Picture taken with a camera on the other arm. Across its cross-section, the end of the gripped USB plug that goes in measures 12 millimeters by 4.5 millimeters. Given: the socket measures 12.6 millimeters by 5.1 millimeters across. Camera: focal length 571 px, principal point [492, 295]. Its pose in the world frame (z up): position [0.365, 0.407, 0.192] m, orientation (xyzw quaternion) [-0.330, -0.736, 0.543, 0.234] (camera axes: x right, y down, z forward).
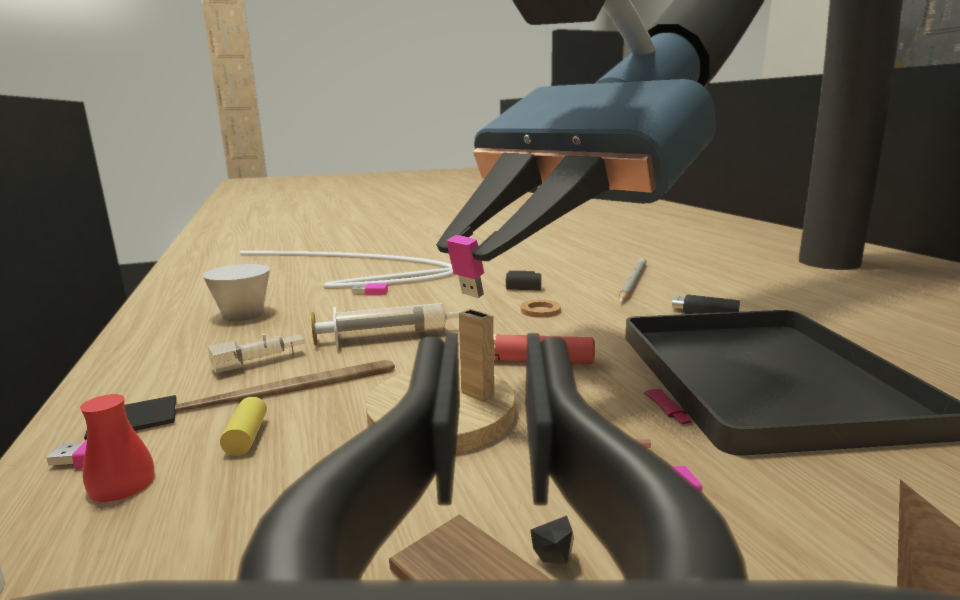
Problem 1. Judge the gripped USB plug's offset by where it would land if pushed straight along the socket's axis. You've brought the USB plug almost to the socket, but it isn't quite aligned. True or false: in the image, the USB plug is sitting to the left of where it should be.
True
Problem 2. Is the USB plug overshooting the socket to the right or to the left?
left
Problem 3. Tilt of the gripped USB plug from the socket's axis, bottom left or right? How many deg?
9.0° right
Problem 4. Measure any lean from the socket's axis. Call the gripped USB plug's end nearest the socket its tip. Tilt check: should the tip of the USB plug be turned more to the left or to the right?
left
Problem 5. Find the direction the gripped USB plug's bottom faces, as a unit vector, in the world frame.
[-0.24, -0.01, -0.97]
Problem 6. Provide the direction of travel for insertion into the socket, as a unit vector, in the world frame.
[0.00, 0.00, -1.00]
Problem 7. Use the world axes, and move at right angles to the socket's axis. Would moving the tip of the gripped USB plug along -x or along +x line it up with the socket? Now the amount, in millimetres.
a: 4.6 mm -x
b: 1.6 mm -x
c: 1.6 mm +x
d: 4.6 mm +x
c
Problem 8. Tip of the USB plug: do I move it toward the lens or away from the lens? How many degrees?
Toward the lens, 10.5°
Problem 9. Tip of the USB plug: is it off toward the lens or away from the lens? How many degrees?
Away from the lens, 10.5°
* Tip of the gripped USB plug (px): [472, 294]
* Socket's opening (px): [475, 313]
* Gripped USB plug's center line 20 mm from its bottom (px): [465, 259]
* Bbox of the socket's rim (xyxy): [463, 309, 488, 317]
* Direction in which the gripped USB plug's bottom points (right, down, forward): [0.16, 0.87, 0.47]
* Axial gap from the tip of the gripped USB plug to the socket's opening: 9.5 mm
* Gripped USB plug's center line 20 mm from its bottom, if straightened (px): [472, 256]
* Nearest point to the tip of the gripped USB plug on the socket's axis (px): [475, 296]
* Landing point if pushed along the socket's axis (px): [473, 311]
